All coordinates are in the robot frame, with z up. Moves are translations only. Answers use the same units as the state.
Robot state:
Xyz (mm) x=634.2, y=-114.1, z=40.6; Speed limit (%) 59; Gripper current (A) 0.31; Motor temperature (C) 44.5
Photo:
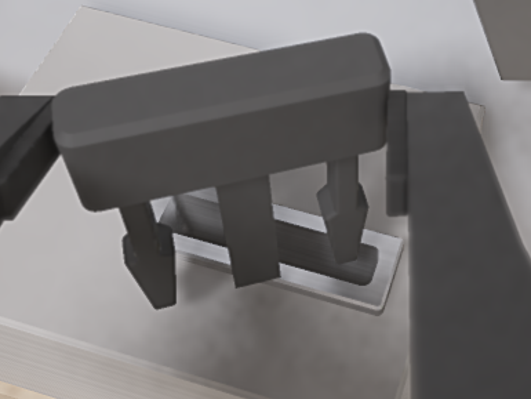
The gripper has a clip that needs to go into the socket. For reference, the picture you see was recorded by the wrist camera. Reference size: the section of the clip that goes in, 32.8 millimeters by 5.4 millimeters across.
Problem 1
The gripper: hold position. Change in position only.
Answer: x=0.0, y=0.0, z=0.0
